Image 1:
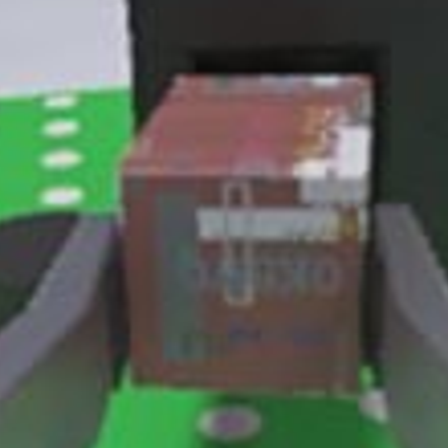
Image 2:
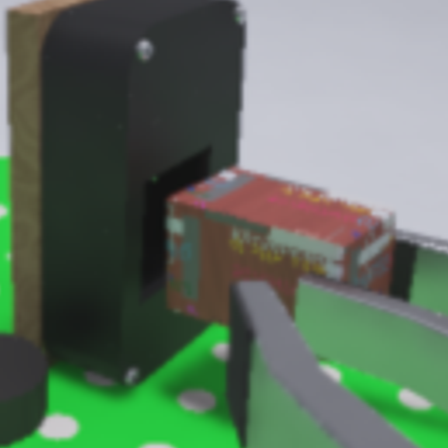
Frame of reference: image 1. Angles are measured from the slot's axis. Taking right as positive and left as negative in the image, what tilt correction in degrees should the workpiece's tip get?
-5°
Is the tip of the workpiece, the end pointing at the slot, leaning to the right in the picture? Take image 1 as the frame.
Yes
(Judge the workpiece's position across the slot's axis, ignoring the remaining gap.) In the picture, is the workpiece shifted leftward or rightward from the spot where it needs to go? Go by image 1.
It's shifted leftward.
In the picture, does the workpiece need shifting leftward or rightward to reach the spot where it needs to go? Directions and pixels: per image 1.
It needs shifting rightward.
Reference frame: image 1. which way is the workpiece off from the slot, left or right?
left
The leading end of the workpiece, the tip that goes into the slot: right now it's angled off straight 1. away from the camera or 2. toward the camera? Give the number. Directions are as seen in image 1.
1
